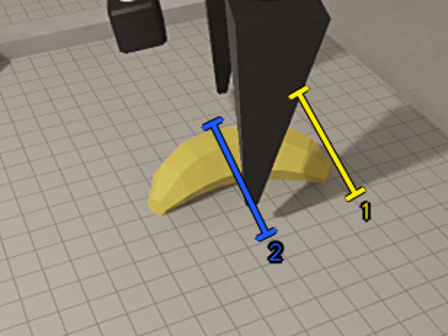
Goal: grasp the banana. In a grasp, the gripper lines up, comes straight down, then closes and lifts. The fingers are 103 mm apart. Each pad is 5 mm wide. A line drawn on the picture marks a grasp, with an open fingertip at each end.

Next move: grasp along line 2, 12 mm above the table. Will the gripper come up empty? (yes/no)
no
